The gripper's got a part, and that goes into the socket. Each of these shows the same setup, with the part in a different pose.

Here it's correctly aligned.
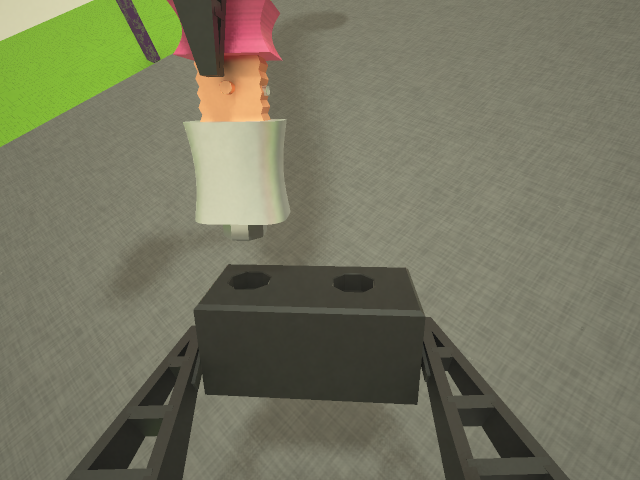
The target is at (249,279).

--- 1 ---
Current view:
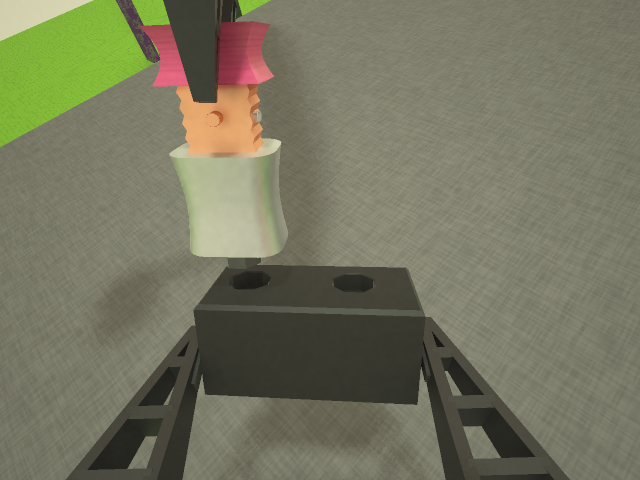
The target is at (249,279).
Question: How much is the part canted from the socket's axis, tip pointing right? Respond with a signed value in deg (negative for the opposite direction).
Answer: 3

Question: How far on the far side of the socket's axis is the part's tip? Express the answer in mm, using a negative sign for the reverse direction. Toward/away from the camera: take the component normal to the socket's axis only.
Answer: -5

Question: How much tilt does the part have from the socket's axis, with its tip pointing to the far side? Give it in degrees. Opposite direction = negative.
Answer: 8
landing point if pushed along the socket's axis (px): (245,286)

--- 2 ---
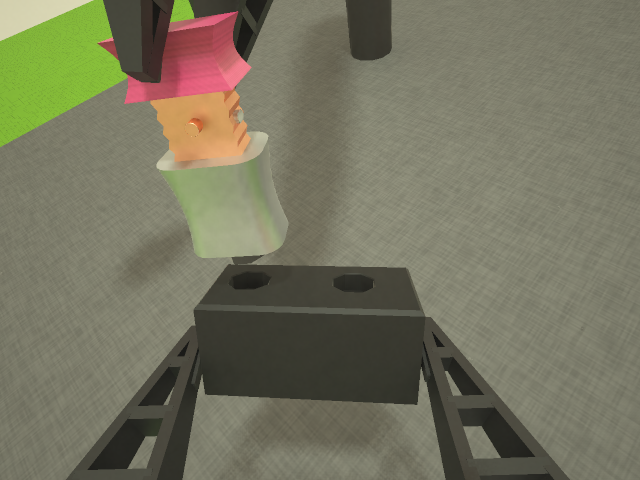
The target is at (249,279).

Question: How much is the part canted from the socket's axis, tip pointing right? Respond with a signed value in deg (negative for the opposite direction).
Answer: 11

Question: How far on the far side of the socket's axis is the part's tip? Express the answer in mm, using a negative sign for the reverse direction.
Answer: -3

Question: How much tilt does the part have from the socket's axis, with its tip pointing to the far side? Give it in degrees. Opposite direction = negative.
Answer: 16
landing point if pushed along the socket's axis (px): (250,283)

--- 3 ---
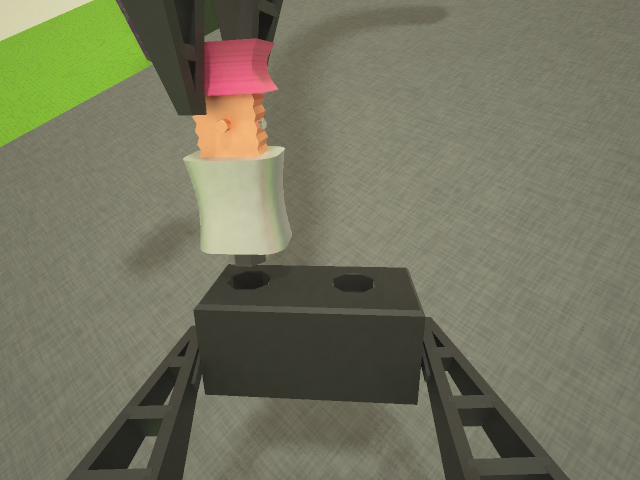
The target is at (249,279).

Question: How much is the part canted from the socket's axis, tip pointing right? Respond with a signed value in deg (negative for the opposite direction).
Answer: 3

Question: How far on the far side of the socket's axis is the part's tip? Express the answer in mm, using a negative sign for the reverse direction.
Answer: 2

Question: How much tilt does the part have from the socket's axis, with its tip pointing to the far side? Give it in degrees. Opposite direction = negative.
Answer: 4
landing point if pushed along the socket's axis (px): (251,277)

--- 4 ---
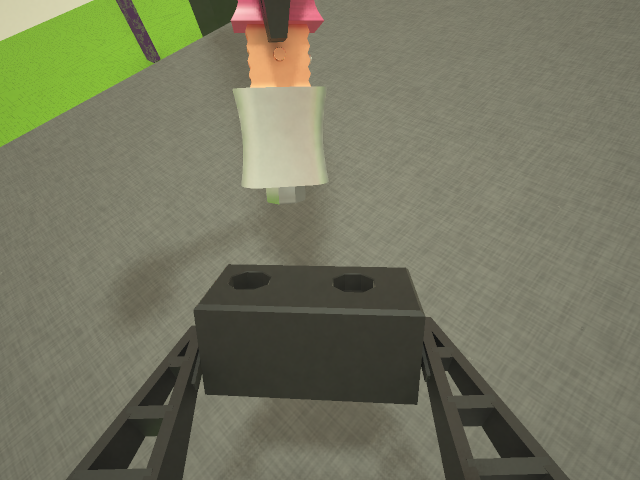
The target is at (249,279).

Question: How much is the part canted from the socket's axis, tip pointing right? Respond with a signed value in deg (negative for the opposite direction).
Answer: 1

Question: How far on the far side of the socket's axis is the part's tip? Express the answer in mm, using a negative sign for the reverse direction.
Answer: 7

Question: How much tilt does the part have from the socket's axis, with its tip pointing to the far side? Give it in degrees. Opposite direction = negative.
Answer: 0
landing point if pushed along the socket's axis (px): (288,267)

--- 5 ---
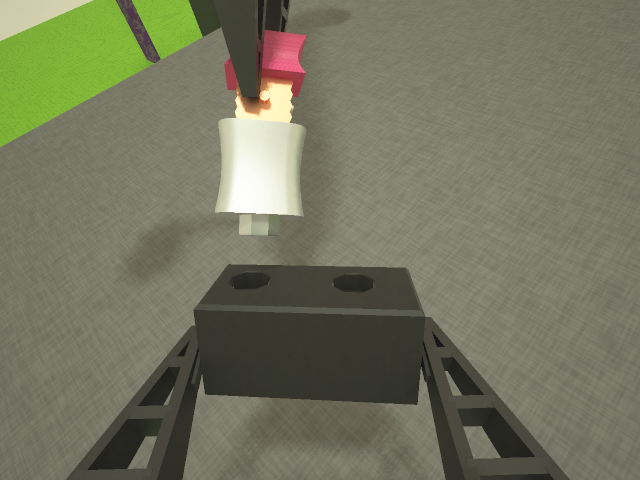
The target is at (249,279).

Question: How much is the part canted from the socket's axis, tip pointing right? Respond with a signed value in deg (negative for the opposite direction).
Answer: -6

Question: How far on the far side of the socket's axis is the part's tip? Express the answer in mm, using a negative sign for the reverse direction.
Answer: 1

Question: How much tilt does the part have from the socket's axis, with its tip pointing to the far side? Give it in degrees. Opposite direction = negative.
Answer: -21
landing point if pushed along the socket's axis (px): (261,277)

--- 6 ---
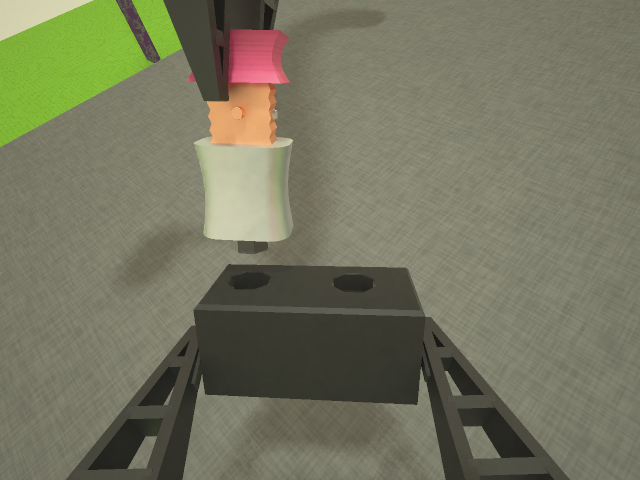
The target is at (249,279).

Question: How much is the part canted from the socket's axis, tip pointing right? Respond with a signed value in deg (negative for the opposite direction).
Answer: -1

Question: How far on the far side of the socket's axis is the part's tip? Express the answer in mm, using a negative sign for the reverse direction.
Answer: 5

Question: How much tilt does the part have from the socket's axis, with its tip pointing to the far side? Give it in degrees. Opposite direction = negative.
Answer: 4
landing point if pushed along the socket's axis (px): (252,273)

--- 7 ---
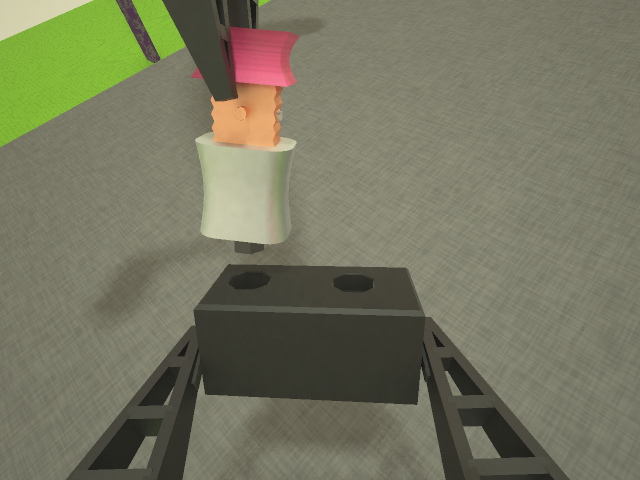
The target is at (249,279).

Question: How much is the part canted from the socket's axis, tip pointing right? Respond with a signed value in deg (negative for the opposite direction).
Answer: -4

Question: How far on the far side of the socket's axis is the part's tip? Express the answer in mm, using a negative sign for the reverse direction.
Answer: 4

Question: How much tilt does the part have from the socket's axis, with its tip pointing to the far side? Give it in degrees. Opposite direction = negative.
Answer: 8
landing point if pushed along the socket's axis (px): (249,274)
